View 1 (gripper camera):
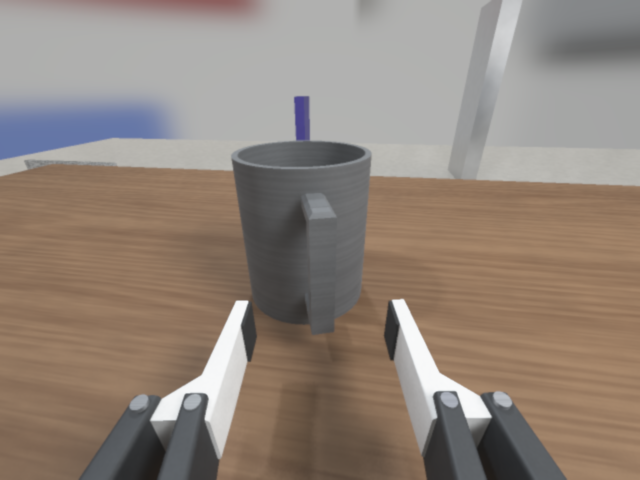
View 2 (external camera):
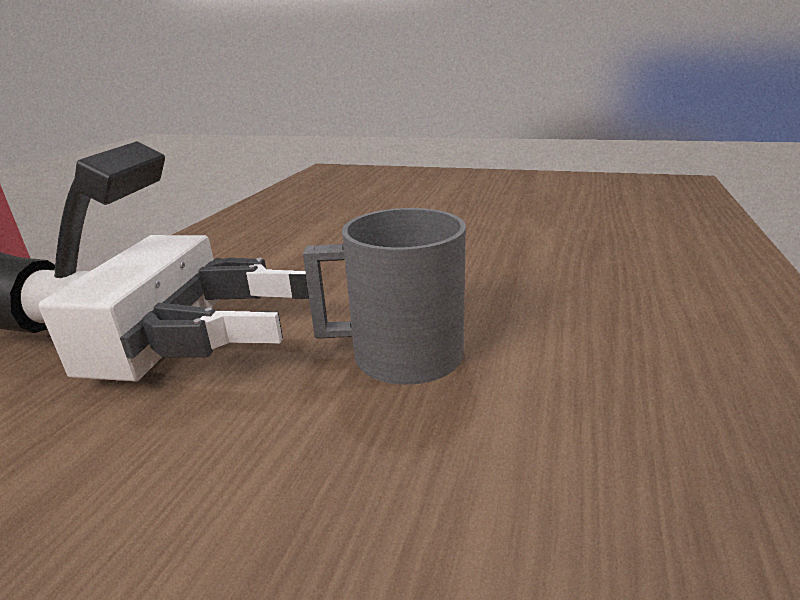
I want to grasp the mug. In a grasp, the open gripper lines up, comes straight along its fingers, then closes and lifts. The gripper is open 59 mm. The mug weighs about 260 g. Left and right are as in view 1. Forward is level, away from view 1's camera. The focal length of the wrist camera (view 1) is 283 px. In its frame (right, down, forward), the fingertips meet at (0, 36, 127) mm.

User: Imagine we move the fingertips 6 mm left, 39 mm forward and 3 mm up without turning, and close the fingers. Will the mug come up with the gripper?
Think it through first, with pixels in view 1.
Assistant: Open fingertips: (256, 266) and (361, 265)
Their height above the table: 46 mm
Way in: clear.
The fingers overlap it by 26 mm from their tips.
Width at the pads: 9 mm
Once gripped, the pads press on it head-on.
Weight: about 260 g
Center of mass: (306, 239)
The pads can hold that.
Answer: Yes
